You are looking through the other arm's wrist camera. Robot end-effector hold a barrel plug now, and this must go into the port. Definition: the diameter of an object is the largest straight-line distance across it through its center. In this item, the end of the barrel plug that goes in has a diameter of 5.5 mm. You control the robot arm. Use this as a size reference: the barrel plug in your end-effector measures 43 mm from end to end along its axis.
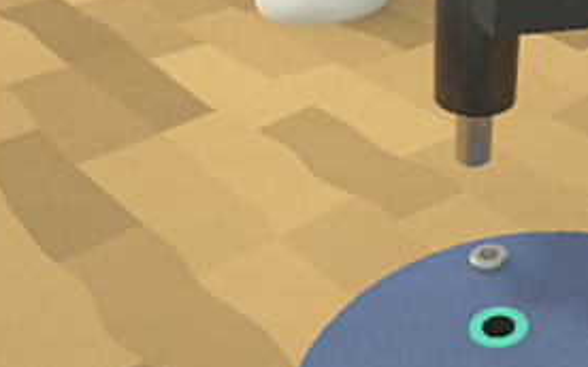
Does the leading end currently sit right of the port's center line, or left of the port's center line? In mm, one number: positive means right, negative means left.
-2.2

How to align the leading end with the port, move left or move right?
Right

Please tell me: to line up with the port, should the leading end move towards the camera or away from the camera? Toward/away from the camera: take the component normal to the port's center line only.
Towards

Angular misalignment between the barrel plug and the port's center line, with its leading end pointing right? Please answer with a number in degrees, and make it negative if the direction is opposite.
-5

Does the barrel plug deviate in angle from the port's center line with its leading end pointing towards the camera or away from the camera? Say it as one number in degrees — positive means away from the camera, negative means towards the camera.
2

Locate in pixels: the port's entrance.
(498, 326)

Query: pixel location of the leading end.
(472, 160)

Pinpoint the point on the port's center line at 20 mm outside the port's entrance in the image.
(492, 228)

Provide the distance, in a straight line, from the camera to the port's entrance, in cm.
15.3 cm

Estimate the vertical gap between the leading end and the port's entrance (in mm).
31.0

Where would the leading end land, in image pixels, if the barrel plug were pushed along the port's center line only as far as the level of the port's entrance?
(484, 318)

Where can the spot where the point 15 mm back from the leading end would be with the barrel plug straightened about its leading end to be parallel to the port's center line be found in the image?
(466, 70)
